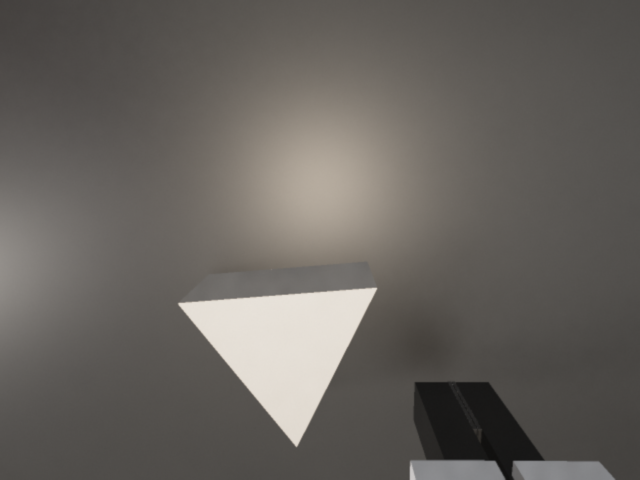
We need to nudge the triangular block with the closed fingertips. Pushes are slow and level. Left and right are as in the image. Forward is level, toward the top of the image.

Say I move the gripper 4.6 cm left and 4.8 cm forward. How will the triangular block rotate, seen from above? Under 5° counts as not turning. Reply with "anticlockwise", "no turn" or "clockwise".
anticlockwise

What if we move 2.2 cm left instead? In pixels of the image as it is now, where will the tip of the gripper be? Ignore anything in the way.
(393, 399)

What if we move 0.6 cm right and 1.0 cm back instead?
(463, 422)

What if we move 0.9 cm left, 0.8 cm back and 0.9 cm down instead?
(421, 403)
